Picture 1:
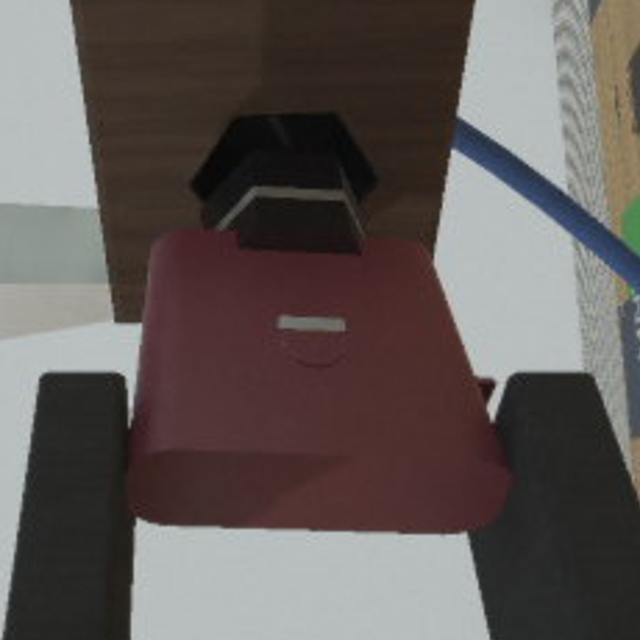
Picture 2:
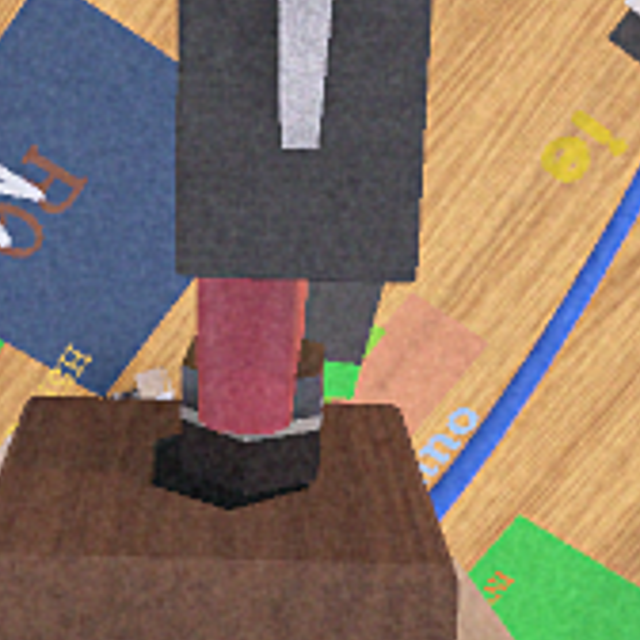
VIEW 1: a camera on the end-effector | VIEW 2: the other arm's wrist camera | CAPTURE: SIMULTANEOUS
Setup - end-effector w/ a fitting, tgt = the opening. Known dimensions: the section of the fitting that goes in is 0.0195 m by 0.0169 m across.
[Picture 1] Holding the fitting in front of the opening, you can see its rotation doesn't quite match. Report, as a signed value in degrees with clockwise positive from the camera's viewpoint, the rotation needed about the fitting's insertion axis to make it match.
-7.4 degrees
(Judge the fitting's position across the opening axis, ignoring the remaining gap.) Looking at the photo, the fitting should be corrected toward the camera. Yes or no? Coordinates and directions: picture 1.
Yes
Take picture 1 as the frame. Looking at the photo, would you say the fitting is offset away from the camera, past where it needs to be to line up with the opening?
Yes
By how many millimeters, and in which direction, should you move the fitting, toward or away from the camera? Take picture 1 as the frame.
3 mm toward the camera
